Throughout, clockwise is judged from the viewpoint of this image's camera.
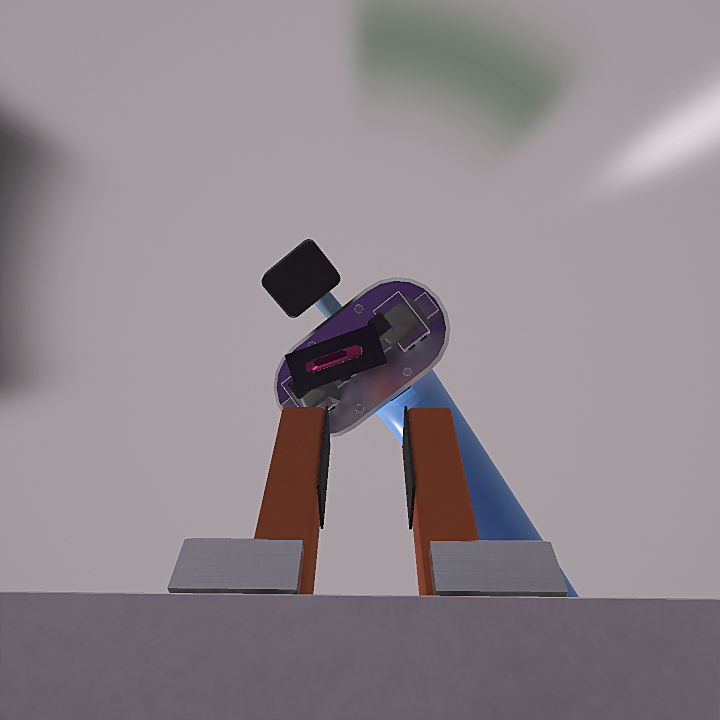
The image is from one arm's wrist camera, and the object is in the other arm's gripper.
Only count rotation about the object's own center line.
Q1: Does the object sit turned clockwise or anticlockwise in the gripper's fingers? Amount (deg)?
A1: 19° clockwise
